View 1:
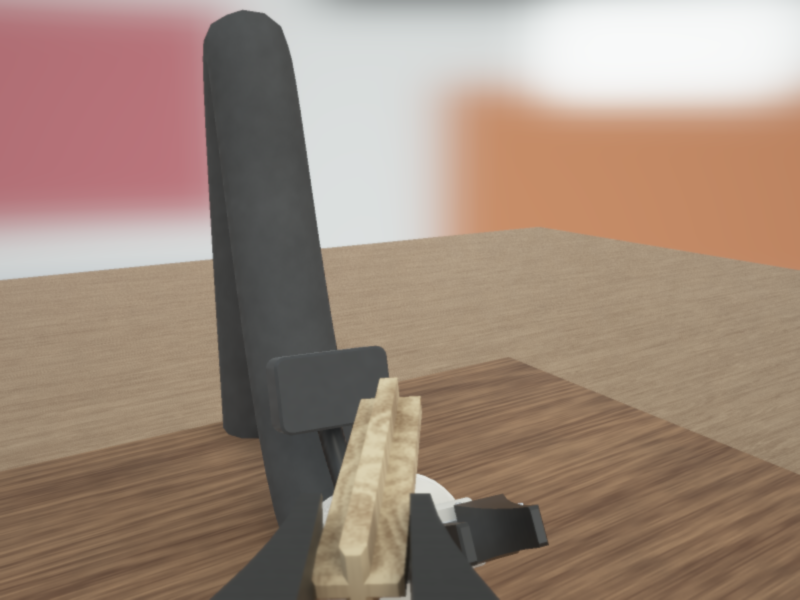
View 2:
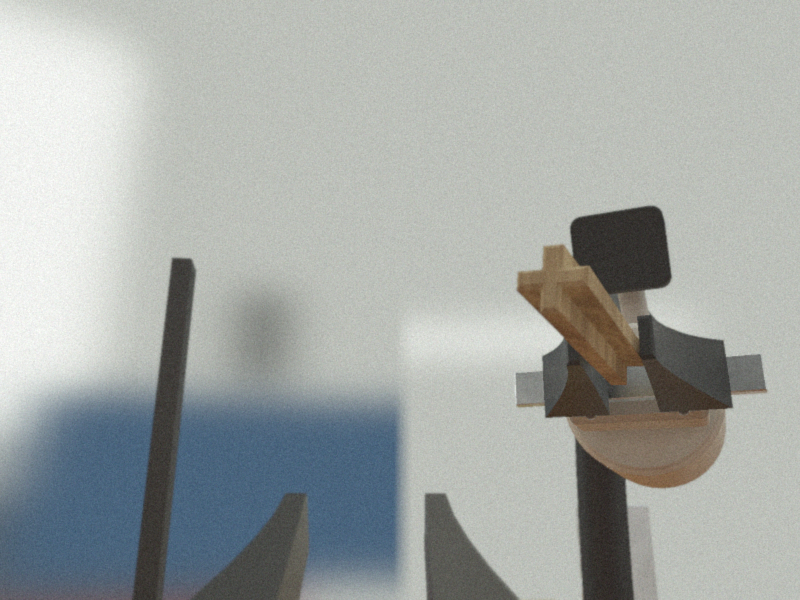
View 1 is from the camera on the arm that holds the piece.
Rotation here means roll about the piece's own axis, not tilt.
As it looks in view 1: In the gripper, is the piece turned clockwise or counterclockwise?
counterclockwise
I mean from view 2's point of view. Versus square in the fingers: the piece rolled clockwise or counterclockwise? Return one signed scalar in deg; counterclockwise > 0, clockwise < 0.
-5
